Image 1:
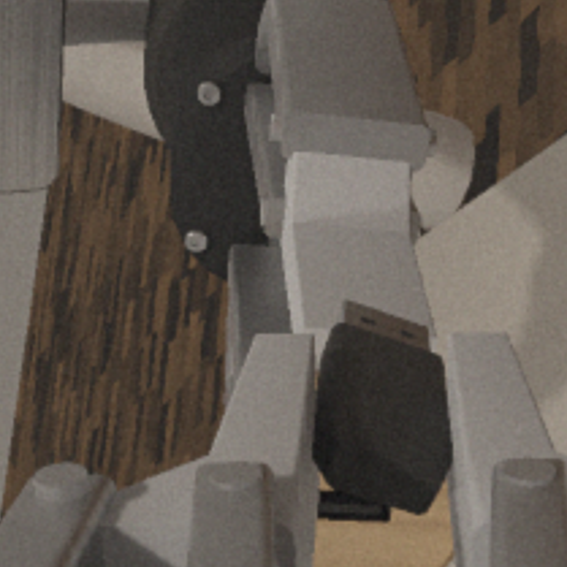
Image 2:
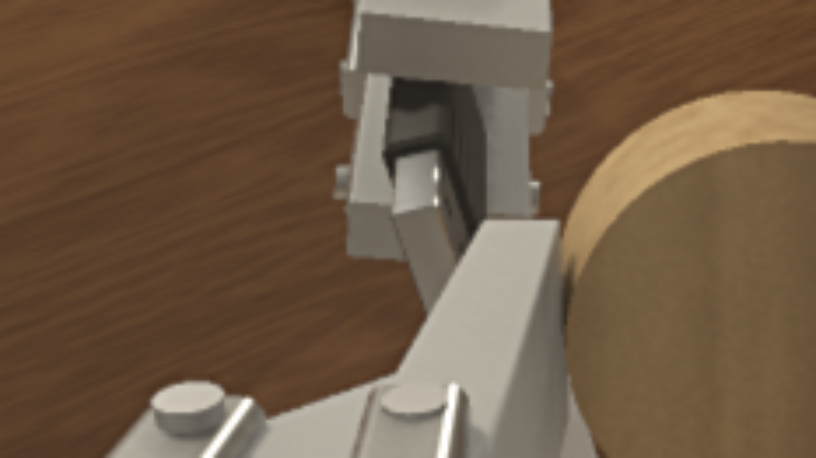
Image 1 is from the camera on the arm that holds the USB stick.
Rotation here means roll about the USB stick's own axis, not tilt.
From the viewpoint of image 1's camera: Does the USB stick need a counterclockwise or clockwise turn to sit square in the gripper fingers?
counterclockwise
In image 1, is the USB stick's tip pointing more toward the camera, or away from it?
away
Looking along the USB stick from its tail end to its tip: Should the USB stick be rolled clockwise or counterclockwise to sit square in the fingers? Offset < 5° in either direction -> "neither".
counterclockwise
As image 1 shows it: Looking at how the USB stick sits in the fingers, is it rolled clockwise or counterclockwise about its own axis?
clockwise
